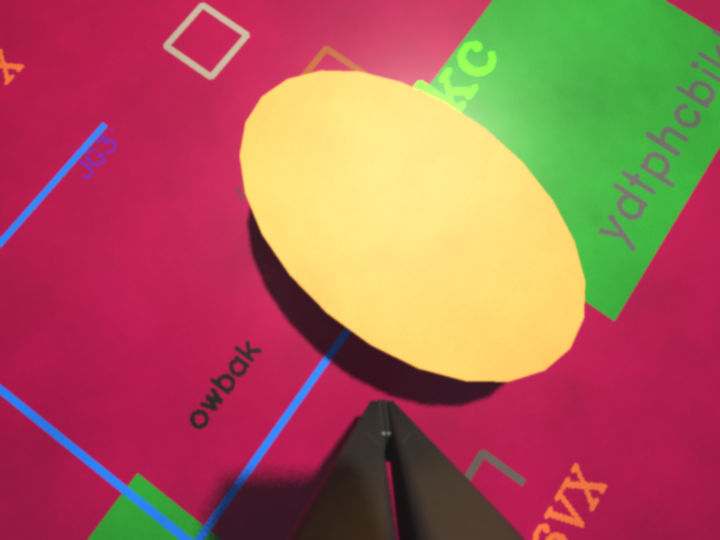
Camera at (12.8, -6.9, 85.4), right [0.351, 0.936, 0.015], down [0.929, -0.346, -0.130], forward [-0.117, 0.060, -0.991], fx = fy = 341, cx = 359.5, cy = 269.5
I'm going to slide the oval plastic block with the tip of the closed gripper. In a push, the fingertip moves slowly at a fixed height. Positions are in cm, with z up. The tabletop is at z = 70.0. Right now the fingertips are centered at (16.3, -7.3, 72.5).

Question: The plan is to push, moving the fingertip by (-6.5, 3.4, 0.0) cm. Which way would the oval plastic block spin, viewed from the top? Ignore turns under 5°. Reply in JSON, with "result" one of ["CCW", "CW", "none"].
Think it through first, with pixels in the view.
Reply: The push goes from (381, 411) to (402, 216).
In the view, it goes mostly up.
The center of mass is at (402, 230). Projected to the push's height, it's at (404, 226).
The push's line passes through the center of mass.
Pushing up, through the center of mass, slides it with almost no turn.
Answer: {"result": "none"}

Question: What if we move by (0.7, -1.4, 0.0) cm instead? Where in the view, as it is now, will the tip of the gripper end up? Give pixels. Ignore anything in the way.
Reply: (352, 445)
